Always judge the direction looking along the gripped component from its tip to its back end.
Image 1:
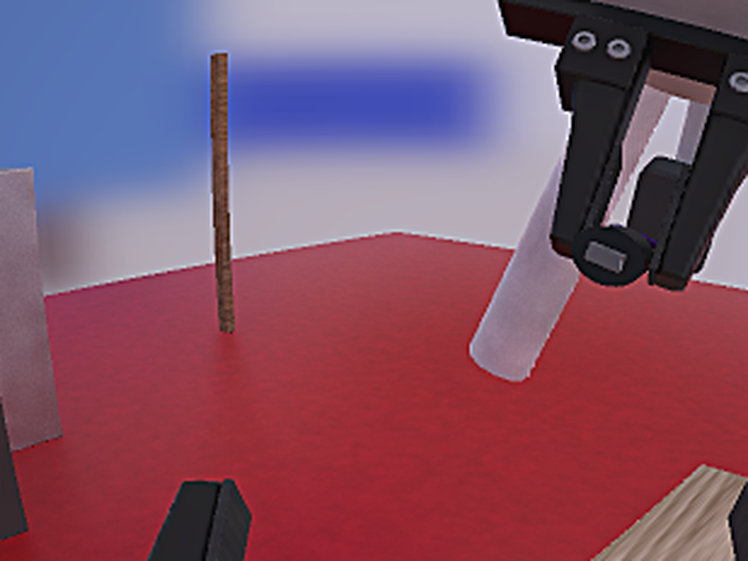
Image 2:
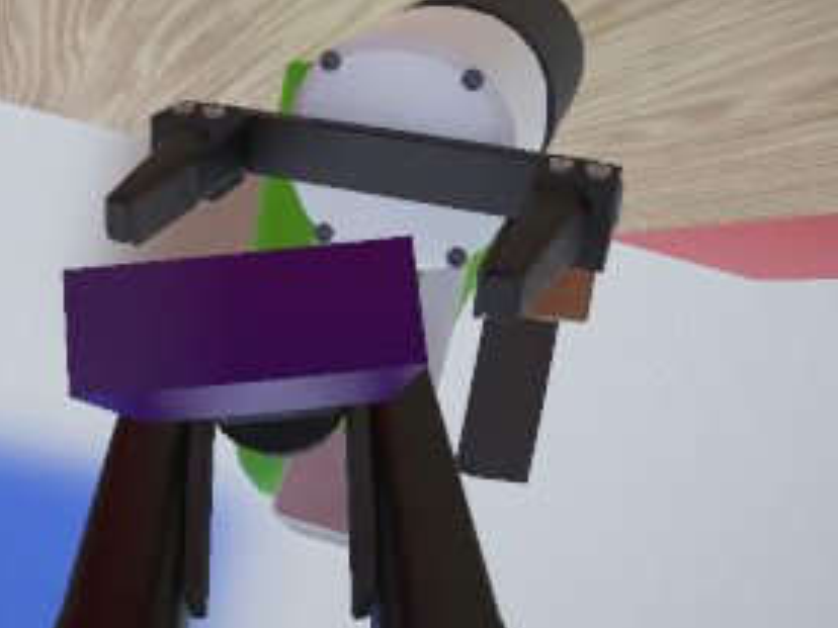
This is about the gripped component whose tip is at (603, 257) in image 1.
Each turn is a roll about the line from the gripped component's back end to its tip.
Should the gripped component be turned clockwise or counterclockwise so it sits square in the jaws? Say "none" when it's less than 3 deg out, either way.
counterclockwise
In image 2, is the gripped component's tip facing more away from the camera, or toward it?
away
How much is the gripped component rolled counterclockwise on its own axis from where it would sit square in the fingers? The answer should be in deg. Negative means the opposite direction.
-6
